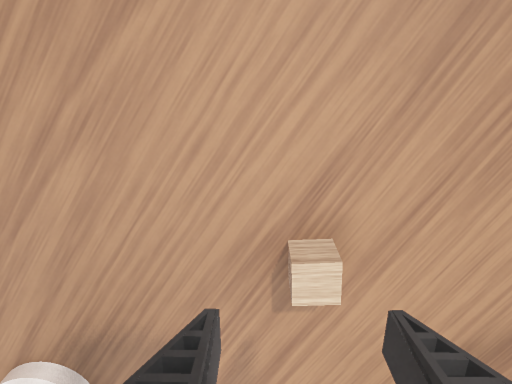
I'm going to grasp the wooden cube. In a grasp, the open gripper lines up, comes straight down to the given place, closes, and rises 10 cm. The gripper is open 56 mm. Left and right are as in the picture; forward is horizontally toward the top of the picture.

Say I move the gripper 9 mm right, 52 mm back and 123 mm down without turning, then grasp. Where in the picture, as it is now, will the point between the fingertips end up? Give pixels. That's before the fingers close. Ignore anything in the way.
(291, 267)

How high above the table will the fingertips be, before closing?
15 mm

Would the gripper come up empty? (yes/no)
yes

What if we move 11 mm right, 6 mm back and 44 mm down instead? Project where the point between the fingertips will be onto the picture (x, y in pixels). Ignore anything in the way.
(313, 273)

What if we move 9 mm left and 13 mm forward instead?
(277, 297)

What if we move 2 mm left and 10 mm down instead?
(294, 310)

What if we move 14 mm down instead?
(297, 303)

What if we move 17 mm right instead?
(352, 331)

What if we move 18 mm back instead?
(299, 371)

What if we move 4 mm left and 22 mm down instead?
(286, 291)

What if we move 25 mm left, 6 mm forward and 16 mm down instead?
(233, 286)
